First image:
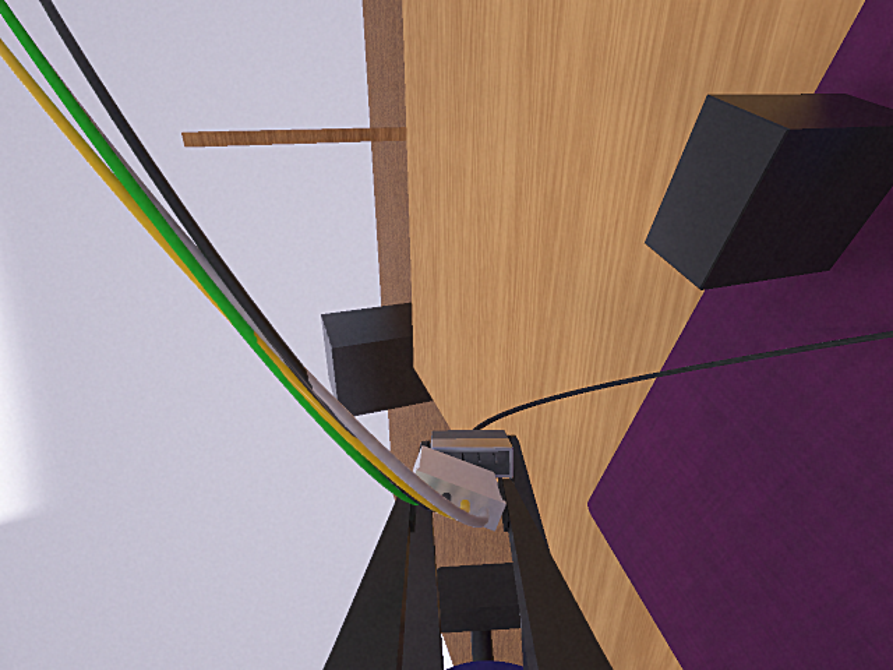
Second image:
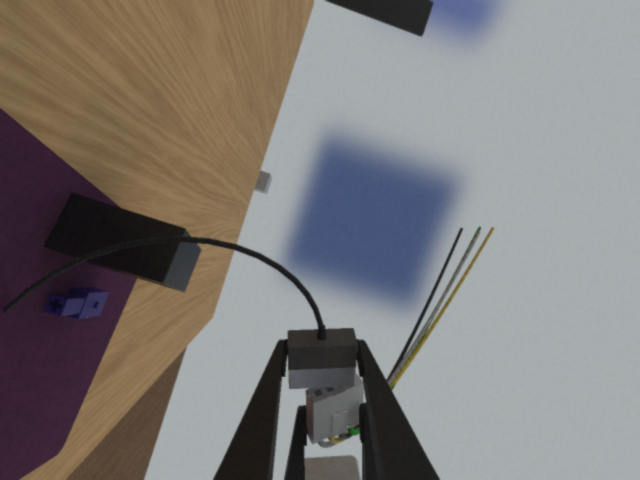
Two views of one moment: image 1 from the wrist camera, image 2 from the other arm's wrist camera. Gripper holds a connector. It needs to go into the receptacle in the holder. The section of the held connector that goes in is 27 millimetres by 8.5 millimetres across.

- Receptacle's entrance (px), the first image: (471, 463)
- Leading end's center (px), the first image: (453, 469)
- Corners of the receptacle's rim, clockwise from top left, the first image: (434, 451), (509, 451), (509, 474), (434, 475)
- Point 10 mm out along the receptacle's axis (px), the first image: (473, 473)
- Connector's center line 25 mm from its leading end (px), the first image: (455, 498)
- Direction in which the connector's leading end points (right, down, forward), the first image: [0.01, -0.07, 1.00]
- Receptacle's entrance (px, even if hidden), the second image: (321, 378)
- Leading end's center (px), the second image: (335, 386)
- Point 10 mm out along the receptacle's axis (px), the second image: (321, 394)
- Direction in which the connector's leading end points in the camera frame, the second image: [0.00, -0.91, -0.40]
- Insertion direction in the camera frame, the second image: [0.00, -0.91, -0.40]
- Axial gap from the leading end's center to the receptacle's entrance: 4.8 mm
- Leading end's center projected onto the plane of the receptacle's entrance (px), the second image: (335, 378)
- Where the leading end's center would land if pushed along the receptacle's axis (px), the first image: (453, 464)
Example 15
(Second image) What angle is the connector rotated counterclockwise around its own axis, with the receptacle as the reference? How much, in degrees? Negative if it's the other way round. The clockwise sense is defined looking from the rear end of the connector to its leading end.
-22
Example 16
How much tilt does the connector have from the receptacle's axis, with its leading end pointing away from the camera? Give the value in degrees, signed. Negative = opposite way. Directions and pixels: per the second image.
0
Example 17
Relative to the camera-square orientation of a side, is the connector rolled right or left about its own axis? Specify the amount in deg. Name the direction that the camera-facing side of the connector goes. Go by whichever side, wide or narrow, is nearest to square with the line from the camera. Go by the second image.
Right, 30 deg
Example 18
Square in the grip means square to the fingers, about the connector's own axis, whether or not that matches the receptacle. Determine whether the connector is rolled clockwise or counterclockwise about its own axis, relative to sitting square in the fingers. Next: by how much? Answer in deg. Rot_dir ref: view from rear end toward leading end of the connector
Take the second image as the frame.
Clockwise, 22 deg
